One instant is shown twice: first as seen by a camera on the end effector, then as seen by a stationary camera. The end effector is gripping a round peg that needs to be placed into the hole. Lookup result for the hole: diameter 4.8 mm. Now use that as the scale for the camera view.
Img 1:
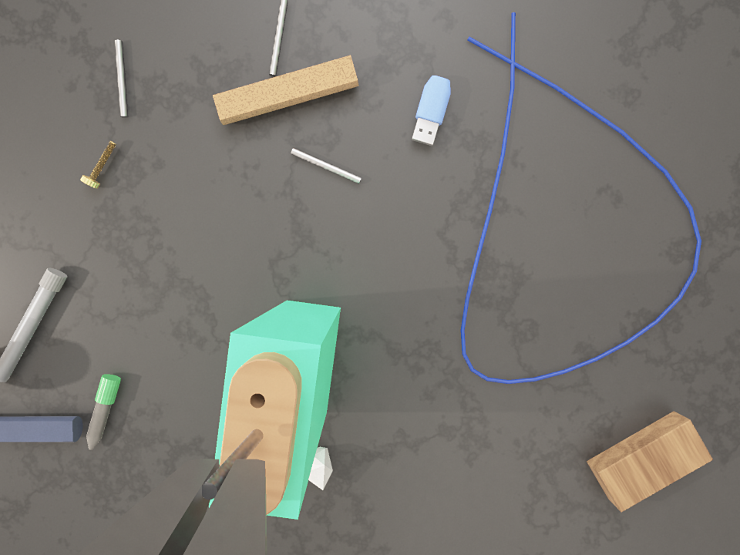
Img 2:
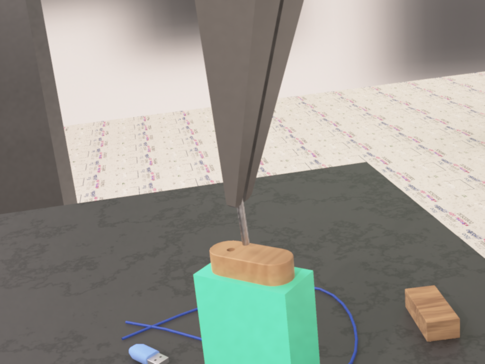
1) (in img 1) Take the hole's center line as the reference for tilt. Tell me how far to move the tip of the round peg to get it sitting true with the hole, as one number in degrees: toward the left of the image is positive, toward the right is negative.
4°

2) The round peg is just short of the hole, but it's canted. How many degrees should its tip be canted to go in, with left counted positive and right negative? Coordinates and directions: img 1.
+4°

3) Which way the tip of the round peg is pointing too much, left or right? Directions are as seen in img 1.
It points too much to the right.

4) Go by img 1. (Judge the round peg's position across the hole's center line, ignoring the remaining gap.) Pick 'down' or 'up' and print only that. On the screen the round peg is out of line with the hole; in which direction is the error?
down
